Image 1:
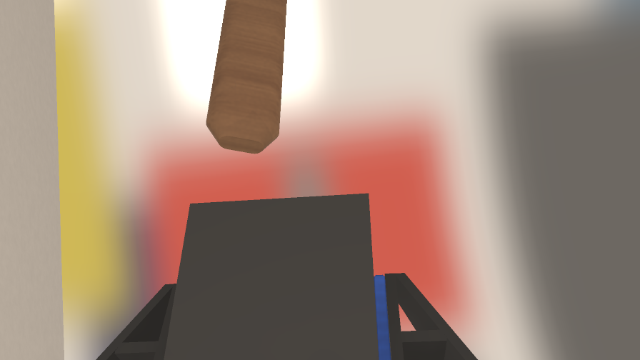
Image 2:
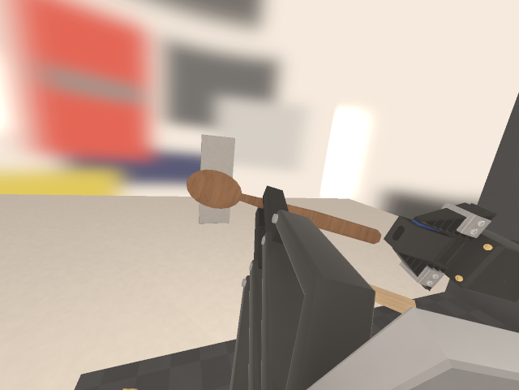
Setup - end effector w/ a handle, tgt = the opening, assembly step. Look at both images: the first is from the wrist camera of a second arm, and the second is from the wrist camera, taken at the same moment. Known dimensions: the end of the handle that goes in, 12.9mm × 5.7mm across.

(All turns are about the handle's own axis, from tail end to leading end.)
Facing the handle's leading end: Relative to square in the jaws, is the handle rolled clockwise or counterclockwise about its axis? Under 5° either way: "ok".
Clockwise
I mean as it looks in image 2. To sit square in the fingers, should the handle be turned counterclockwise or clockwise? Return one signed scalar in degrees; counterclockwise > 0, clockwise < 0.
-29.0
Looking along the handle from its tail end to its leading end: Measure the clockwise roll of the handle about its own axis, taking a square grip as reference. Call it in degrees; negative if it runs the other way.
-29.0
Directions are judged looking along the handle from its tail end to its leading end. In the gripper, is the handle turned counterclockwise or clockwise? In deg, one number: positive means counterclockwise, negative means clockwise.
+29.0
